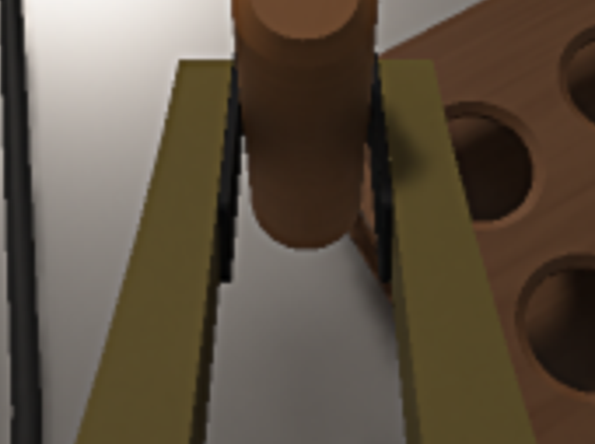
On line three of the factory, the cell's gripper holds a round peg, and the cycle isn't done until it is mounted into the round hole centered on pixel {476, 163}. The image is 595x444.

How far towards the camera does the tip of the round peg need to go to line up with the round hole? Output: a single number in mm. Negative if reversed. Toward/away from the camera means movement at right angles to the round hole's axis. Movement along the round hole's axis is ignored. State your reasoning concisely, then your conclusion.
Tip at (306, 202), round hole at (476, 163)
Gap along the axis ≈ 14.6 mm
Pushed straight in, it lands at (306, 240)
Its miss has a component of 103.7 px nearer to the camera
Scale that way ≈ 6.55 px/mm
Offset = 103.7 / 6.55 = 15.8 mm
Final answer: -15.8
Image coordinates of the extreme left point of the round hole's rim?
(418, 154)
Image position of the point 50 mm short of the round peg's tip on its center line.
(304, 14)
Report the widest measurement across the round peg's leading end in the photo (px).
79 px
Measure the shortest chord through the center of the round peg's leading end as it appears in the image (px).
75 px
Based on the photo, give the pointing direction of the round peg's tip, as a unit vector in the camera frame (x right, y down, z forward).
[0.00, 0.57, 0.82]
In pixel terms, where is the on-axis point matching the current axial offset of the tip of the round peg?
(488, 121)
